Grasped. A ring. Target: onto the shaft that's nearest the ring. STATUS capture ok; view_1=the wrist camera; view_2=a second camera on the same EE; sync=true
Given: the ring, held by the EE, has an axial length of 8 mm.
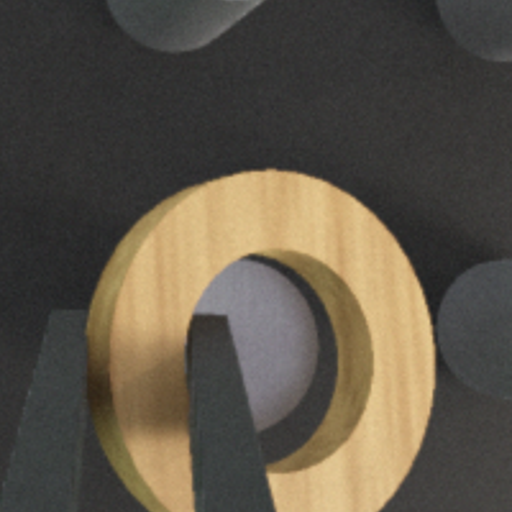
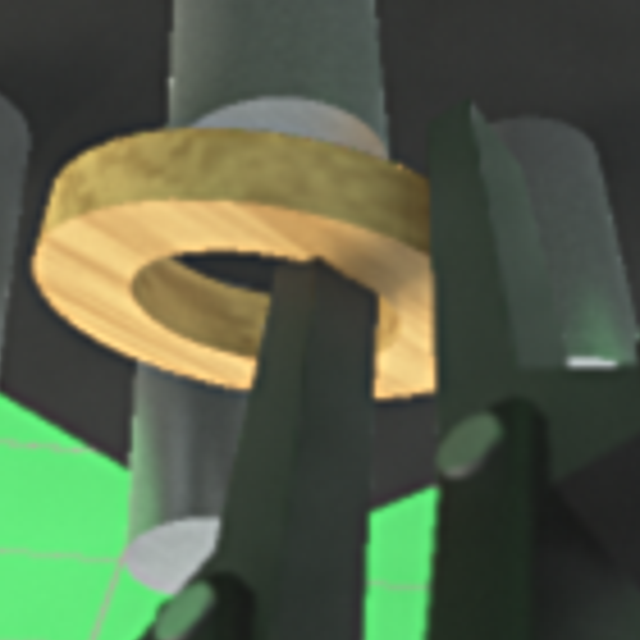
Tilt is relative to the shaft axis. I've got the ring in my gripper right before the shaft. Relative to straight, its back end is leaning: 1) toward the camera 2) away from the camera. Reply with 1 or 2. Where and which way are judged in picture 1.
2
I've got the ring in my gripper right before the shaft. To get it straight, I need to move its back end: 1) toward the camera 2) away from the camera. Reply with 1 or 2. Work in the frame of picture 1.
1
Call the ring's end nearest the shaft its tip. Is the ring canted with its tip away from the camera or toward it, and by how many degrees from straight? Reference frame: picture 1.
Tip toward the camera, 15°
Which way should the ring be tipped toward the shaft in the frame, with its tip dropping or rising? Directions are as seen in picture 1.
rising
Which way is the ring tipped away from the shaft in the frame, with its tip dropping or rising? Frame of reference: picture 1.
dropping
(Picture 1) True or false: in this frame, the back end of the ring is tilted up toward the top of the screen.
True
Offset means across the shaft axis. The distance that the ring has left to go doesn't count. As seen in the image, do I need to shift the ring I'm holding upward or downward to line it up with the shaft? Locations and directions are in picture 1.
upward
